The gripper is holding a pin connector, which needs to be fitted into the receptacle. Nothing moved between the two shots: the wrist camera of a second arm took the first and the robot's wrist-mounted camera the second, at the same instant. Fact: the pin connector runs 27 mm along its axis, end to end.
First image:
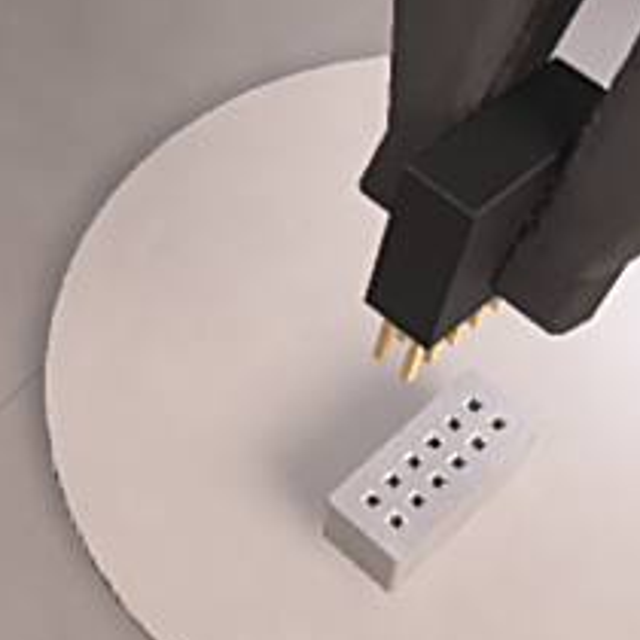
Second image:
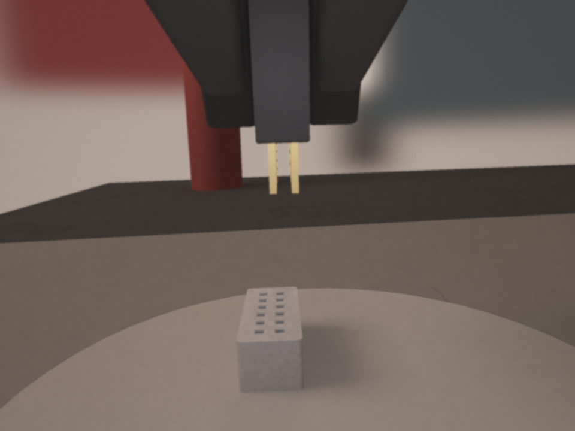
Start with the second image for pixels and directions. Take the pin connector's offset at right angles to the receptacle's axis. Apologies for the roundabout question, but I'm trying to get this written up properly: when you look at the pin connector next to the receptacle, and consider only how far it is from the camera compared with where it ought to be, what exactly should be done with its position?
Move it farther from the camera
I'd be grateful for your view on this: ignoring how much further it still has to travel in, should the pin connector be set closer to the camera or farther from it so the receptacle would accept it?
farther
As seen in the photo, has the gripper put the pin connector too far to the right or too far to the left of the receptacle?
It has put it too far to the right.
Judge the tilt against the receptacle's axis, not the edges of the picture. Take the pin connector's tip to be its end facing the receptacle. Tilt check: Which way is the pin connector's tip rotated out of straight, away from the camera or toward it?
The tip is rotated 7.8° away from the camera.
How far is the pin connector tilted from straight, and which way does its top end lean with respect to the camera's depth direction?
7.8 degrees, top end toward the camera
